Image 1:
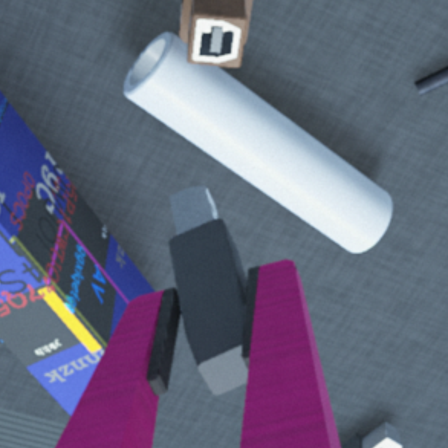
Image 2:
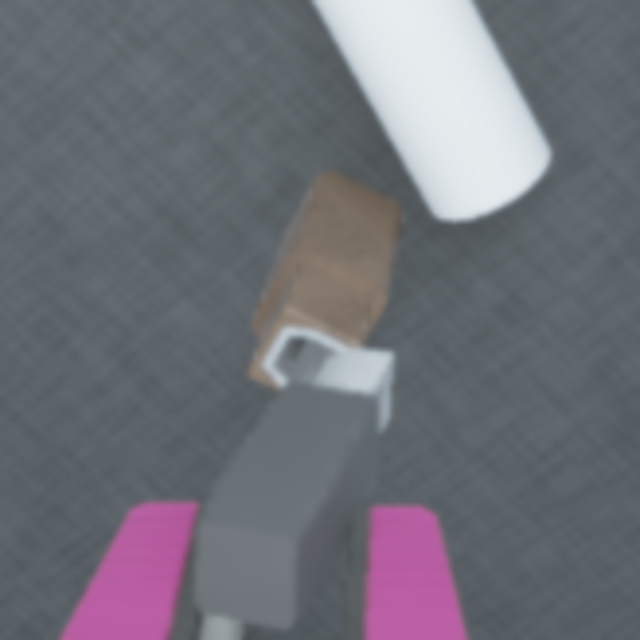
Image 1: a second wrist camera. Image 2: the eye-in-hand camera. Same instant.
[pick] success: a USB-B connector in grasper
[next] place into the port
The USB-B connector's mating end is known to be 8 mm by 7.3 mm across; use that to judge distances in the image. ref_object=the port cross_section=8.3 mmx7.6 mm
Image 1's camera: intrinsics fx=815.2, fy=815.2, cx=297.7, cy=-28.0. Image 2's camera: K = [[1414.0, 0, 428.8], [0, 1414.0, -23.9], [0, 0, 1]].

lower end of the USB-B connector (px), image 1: [192, 201]
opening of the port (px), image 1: [216, 41]
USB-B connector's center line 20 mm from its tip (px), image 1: [211, 277]
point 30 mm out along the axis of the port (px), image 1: [218, 116]
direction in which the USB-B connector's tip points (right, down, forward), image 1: [-0.27, -0.46, 0.85]
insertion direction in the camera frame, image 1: [-0.10, -0.41, 0.91]
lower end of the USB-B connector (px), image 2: [361, 380]
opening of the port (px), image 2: [304, 361]
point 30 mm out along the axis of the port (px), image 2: [263, 500]
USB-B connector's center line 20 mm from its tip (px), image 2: [309, 467]
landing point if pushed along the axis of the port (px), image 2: [388, 256]
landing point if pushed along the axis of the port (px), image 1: [194, 118]

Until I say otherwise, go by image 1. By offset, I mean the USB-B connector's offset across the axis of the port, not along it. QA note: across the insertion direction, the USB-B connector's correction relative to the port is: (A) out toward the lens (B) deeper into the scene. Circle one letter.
A

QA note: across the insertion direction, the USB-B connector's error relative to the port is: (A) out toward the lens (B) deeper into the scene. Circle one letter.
B

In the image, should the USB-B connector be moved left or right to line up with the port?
Right

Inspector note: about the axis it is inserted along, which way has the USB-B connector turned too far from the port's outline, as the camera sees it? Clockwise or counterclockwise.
counterclockwise

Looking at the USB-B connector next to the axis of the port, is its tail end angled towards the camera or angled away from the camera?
away

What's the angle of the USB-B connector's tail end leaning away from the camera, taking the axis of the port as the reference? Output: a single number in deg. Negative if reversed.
+4

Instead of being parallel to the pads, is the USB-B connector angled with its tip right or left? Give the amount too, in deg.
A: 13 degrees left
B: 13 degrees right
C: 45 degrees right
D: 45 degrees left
A

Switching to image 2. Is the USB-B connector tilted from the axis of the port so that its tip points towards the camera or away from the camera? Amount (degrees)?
5 degrees away

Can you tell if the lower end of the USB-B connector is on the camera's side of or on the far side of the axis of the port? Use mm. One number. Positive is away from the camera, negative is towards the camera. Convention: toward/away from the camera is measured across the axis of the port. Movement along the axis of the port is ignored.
-19.7

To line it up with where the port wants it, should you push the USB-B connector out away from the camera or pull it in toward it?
Push out
